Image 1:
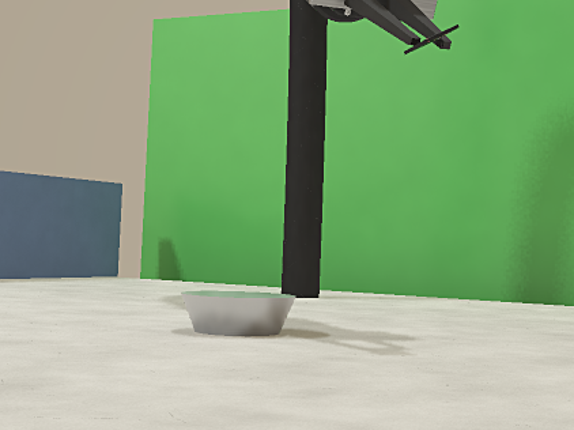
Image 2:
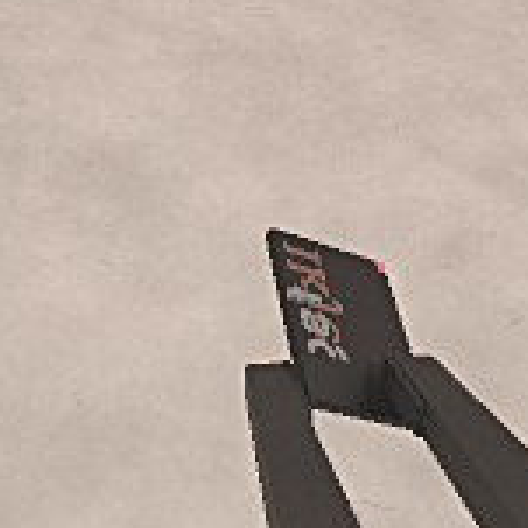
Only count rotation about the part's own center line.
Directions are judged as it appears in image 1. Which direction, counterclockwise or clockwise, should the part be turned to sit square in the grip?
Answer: Clockwise
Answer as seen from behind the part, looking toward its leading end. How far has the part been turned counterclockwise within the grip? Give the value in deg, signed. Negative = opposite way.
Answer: -29
